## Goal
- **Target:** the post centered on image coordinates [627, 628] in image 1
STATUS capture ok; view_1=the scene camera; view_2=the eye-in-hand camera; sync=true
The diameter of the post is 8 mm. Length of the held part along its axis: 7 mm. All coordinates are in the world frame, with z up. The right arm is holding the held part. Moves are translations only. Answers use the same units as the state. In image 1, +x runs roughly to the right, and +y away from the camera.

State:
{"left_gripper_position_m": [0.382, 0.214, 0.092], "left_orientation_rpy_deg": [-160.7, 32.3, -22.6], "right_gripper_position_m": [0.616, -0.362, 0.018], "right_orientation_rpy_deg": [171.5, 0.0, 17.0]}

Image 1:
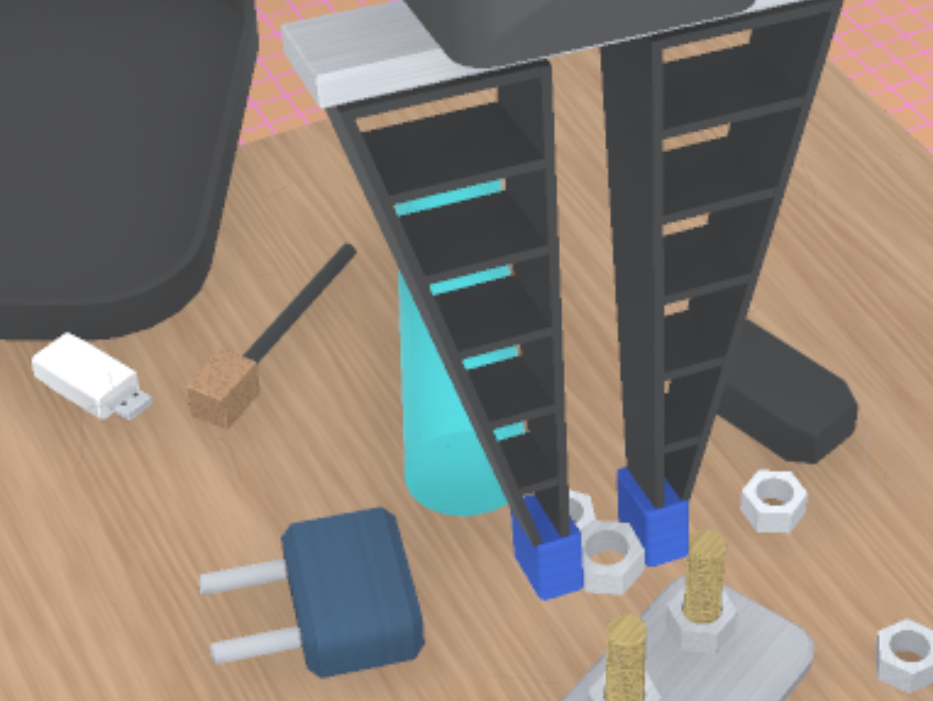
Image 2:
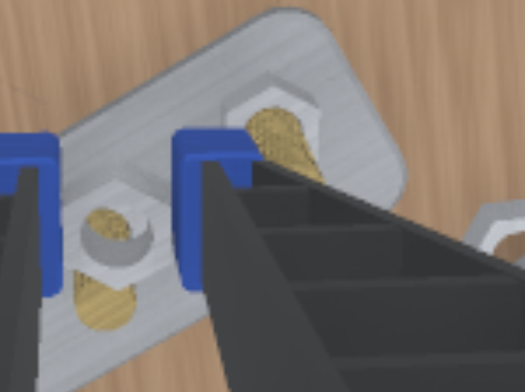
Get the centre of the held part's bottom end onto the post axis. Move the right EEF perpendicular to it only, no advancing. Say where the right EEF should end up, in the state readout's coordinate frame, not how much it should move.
[0.618, -0.376, 0.018]

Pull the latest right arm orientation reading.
[171.5, 0.0, 17.0]
